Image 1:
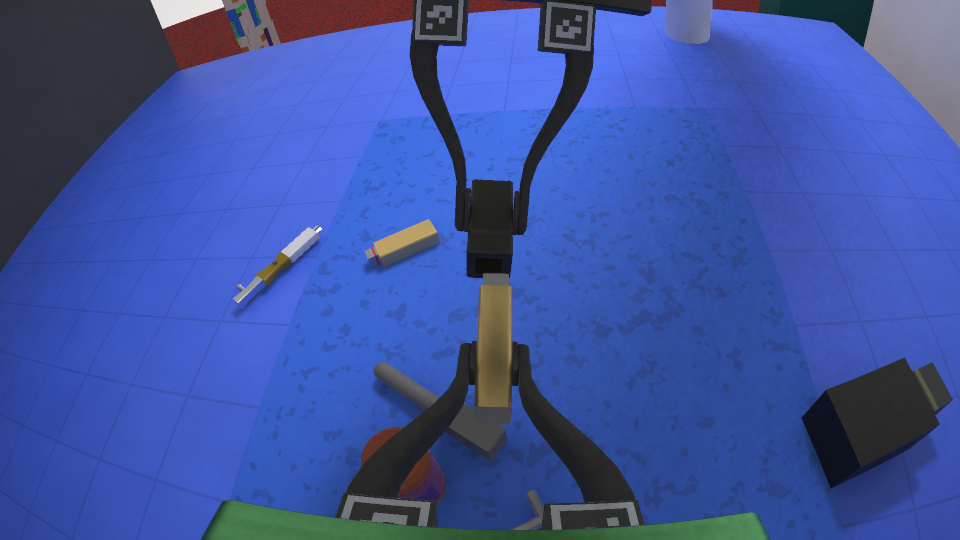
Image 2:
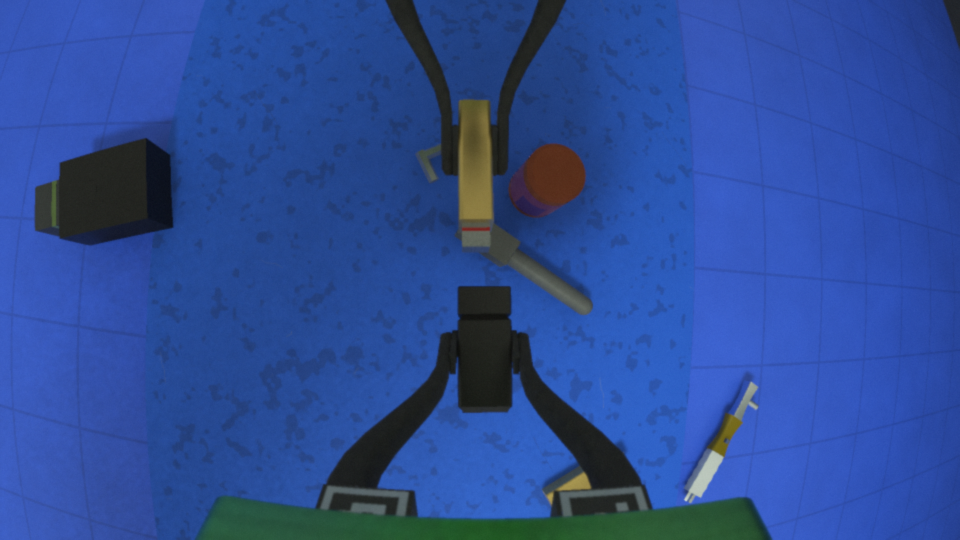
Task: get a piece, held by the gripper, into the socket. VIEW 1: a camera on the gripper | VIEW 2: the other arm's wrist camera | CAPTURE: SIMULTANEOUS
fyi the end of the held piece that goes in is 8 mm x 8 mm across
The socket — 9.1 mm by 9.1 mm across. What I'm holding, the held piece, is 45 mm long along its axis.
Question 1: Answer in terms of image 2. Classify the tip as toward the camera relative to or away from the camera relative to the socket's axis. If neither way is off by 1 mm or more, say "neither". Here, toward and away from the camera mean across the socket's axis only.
Toward
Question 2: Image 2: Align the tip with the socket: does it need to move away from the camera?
Yes
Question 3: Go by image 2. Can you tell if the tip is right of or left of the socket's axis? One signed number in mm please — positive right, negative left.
-2
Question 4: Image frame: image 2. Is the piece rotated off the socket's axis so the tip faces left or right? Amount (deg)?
1° right
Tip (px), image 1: (495, 280)
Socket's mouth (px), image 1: (488, 266)
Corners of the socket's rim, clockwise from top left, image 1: (475, 257), (502, 258), (501, 274), (475, 273)
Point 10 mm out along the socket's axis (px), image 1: (487, 290)
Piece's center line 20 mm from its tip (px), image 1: (494, 336)
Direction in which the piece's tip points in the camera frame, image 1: [0.03, -0.81, 0.59]
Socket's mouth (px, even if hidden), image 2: (483, 289)
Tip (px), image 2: (475, 249)
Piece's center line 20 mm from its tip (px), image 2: (474, 184)
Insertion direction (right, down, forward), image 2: [0.01, 0.98, -0.19]
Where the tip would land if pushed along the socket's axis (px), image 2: (476, 286)
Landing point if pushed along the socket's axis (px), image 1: (496, 253)
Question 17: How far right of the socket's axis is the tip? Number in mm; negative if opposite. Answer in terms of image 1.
+2
